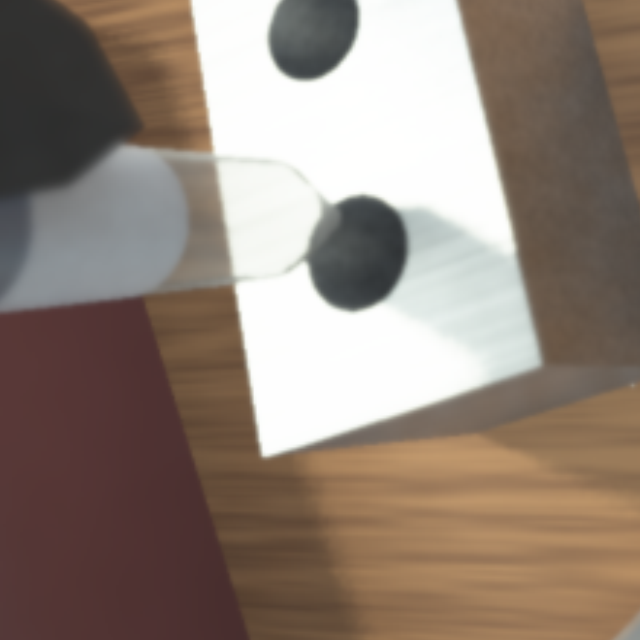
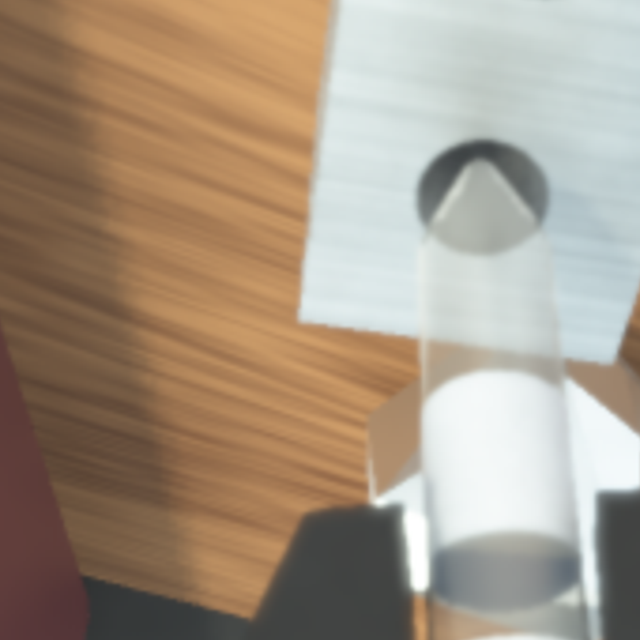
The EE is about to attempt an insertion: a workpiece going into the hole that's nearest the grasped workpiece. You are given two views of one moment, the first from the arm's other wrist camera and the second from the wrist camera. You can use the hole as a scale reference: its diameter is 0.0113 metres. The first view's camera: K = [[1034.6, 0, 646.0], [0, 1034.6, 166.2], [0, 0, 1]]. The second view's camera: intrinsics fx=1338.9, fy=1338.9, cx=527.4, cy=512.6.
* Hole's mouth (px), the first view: (356, 252)
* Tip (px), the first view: (327, 217)
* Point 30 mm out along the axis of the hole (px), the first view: (82, 202)
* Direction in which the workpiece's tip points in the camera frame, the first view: [0.26, 0.04, 0.97]
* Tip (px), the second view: (479, 172)
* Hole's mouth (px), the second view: (482, 199)
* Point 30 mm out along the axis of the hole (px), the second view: (501, 443)
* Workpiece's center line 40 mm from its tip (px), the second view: (506, 601)
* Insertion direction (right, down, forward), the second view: [-0.07, -0.72, 0.69]
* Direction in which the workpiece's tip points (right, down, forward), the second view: [-0.06, -0.83, 0.56]
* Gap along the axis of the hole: 1.8 mm
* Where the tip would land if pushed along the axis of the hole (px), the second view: (478, 160)
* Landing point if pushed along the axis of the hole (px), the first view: (340, 219)
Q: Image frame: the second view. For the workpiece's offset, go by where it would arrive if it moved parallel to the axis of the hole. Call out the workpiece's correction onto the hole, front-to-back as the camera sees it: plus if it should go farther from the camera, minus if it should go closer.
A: +3.7 mm
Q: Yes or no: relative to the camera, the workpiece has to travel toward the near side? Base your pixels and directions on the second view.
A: No
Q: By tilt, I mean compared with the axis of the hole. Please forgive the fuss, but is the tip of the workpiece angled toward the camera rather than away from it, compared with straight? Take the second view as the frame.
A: Yes
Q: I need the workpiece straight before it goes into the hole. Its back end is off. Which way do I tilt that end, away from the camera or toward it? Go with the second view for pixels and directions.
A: Toward the camera.
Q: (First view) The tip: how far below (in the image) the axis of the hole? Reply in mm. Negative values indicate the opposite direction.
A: -2.7
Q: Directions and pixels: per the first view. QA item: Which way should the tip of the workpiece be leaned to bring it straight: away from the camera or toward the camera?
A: The tip should be leaned 7° toward the camera.
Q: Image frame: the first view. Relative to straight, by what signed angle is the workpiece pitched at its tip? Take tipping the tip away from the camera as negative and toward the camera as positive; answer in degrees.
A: -7°
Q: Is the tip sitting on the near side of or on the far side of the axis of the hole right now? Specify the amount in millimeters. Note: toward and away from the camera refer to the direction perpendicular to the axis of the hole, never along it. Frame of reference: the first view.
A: Far side, 2.6 mm
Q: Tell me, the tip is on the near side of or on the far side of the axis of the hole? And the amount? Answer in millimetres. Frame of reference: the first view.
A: Far side, 2.6 mm
